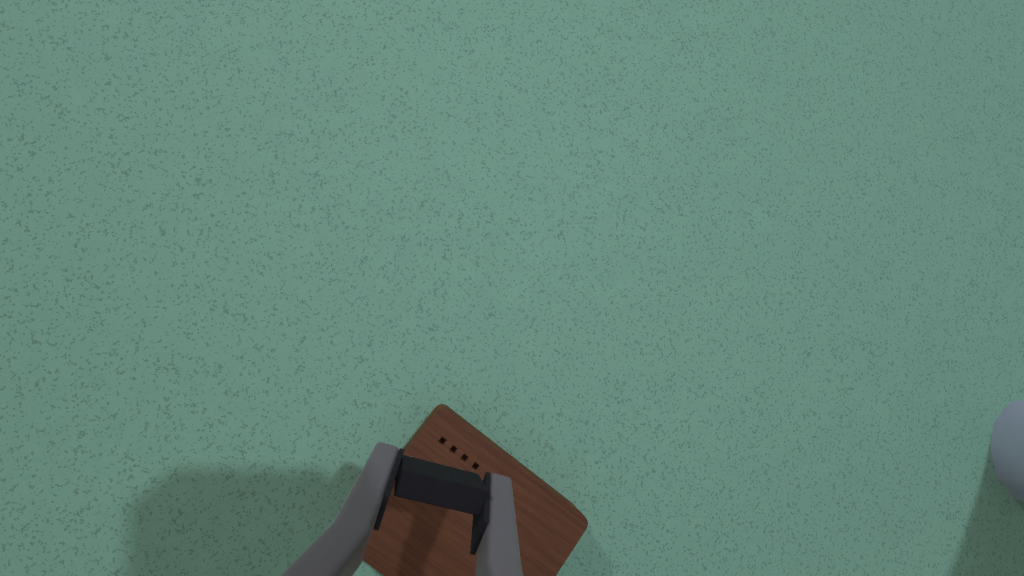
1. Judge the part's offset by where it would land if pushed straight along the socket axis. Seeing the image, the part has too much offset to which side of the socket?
The left
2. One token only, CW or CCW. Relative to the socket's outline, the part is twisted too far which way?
CCW
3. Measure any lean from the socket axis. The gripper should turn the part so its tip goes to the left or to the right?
So the tip goes to the right.
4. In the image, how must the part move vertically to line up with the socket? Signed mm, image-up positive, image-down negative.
-3.9 mm
